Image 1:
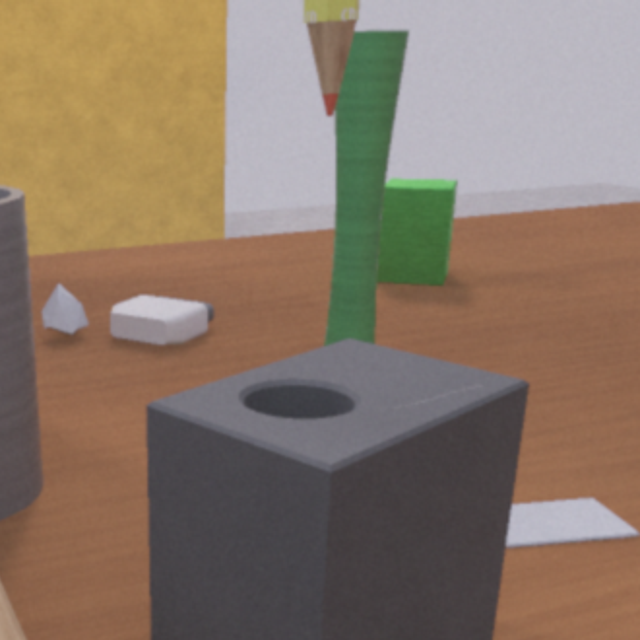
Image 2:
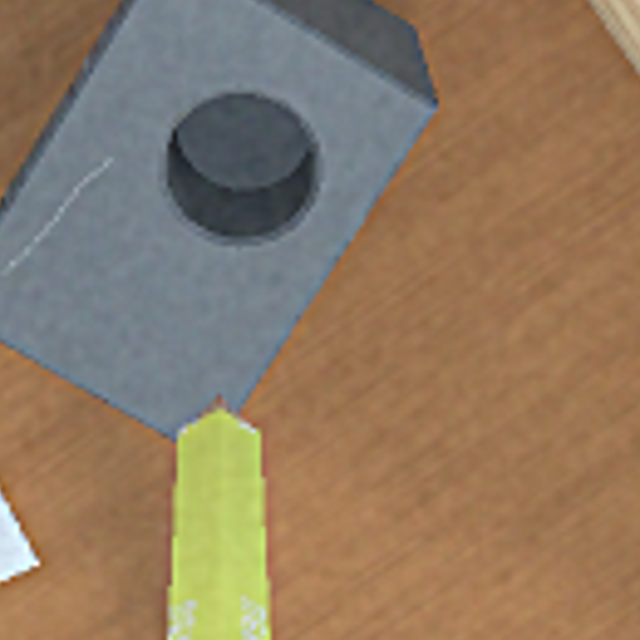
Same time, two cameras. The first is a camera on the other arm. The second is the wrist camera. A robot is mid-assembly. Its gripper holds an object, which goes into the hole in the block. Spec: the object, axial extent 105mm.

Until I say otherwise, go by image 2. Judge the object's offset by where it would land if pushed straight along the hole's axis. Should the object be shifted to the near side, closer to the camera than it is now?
Yes

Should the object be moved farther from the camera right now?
No

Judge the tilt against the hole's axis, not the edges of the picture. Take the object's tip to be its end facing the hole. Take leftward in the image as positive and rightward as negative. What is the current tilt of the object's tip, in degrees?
2°

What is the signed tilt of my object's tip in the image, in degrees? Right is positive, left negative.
-2°
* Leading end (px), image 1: (329, 116)
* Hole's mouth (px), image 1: (299, 397)
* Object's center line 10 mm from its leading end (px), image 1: (331, 37)
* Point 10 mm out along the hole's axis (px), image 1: (302, 329)
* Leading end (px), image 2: (218, 400)
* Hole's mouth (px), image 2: (239, 168)
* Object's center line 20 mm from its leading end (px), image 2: (218, 492)
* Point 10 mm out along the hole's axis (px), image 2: (237, 192)
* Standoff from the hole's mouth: 37.0 mm
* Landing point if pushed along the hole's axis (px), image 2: (232, 276)
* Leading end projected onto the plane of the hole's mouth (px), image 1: (316, 373)

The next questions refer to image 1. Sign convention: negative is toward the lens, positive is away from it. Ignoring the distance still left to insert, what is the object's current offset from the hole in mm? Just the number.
11.7

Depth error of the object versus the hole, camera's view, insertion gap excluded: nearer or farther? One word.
farther
